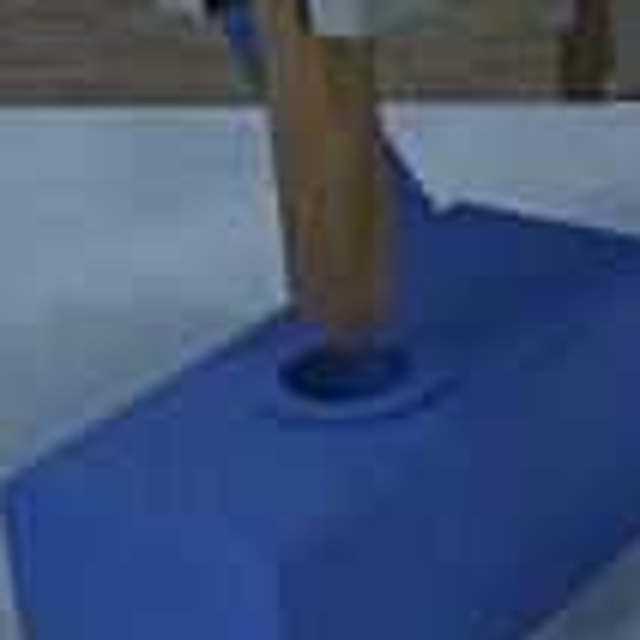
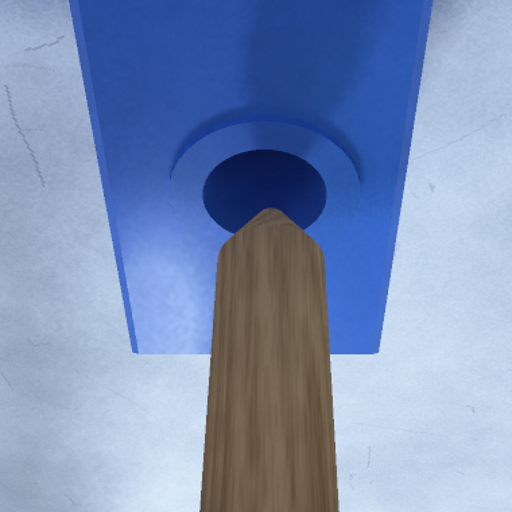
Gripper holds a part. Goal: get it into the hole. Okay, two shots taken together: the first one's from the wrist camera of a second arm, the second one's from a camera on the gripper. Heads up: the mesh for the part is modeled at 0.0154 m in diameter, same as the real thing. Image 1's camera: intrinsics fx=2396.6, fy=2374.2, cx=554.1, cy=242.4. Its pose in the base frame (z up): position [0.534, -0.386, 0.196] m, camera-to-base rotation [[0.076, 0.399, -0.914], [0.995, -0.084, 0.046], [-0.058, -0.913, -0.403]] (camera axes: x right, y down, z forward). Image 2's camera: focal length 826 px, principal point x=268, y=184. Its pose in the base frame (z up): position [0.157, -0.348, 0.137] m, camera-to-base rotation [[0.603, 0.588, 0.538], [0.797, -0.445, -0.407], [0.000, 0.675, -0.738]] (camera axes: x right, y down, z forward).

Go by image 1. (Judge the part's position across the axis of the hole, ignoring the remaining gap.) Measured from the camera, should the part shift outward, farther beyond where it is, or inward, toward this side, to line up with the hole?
Outward

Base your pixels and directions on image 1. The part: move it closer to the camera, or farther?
Farther

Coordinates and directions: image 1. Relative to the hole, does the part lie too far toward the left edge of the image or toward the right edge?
It lies too far toward the right edge.

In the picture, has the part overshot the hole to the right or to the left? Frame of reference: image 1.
It has overshot to the right.
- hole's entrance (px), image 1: x=347, y=371
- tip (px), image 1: x=349, y=344
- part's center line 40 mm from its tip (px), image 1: x=320, y=80
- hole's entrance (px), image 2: x=264, y=197
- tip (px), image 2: x=271, y=217
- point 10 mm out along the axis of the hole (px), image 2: x=264, y=243
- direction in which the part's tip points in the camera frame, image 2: [0.01, -0.67, 0.74]
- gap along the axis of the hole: 4.6 mm
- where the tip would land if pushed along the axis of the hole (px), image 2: x=271, y=196
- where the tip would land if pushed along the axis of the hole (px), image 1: x=352, y=372
